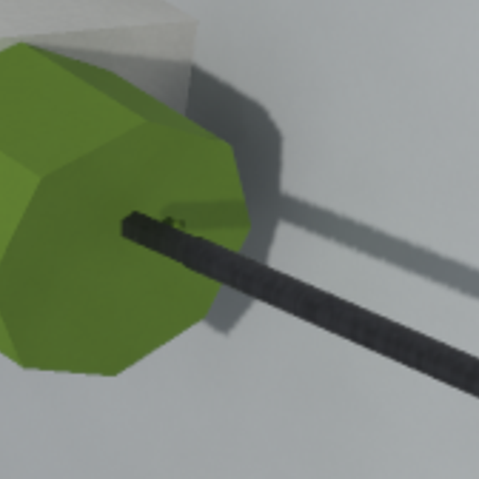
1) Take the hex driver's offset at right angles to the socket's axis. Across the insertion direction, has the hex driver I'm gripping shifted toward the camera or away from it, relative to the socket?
It has shifted toward the camera.

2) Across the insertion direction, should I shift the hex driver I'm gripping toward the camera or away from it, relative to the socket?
I should shift it away from the camera.

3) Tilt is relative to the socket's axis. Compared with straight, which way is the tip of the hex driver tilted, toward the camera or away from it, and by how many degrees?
Away from the camera, 8°

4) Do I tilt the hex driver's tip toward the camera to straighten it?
Yes.

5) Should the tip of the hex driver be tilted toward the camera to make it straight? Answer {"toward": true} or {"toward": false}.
{"toward": true}

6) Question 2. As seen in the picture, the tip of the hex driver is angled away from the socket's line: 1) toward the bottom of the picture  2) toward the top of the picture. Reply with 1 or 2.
1

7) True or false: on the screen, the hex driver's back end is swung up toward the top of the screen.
True

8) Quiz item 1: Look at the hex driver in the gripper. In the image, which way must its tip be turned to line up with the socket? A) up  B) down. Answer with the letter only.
A
